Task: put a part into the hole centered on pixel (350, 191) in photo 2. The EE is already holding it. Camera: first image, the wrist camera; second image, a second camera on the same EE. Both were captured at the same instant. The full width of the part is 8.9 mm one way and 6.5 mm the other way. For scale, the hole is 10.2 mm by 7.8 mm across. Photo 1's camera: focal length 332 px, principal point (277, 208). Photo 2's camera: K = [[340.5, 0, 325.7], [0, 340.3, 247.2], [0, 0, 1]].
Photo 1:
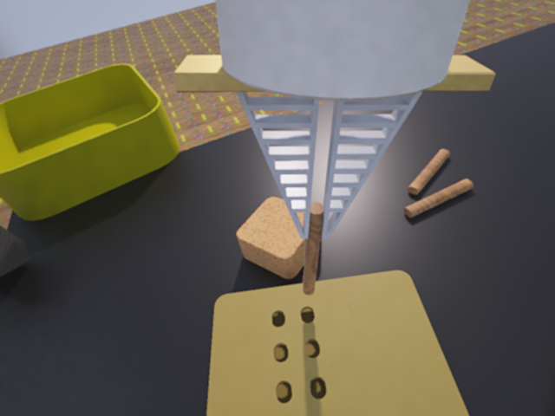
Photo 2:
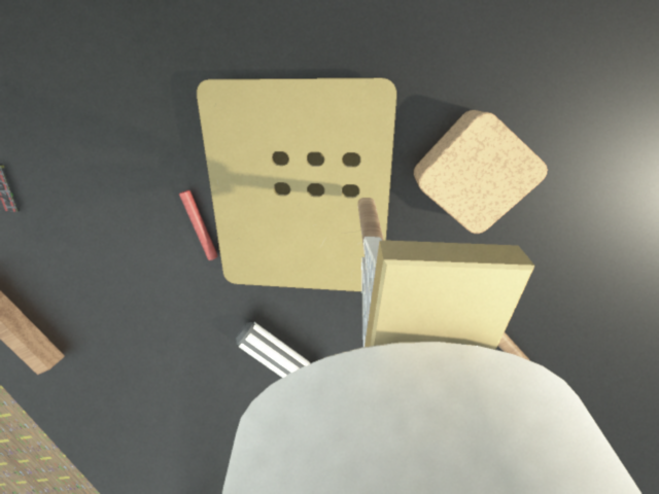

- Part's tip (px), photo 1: (308, 288)
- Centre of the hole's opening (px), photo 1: (307, 314)
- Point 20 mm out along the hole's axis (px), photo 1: (304, 296)
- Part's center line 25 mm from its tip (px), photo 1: (311, 257)
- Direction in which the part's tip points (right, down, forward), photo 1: [0.00, 0.78, 0.62]
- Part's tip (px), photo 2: (366, 203)
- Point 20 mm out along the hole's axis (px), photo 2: (348, 202)
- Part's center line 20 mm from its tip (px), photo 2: (369, 222)
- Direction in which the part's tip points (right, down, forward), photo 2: [0.02, -0.55, 0.83]
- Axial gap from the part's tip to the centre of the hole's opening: 13 mm
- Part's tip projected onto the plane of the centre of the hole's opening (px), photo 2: (366, 196)
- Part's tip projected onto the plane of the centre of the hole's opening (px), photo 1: (310, 300)

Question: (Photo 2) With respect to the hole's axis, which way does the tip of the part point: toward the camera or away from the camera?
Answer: Toward

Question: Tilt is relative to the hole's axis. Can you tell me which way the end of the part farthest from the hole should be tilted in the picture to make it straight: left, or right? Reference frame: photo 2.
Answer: Left

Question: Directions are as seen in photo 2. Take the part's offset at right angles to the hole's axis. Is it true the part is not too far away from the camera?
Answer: No

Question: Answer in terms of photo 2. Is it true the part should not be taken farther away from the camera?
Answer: Yes

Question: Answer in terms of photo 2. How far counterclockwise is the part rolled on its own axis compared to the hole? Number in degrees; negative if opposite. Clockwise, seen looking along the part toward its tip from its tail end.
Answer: -3

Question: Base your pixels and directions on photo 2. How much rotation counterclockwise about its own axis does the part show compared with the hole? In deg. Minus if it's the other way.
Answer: -3

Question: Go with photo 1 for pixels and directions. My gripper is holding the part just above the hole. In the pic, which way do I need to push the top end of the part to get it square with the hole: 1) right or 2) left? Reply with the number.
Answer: 2

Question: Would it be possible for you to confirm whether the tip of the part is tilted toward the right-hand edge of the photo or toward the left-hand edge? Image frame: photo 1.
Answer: It is tilted toward the left-hand edge.
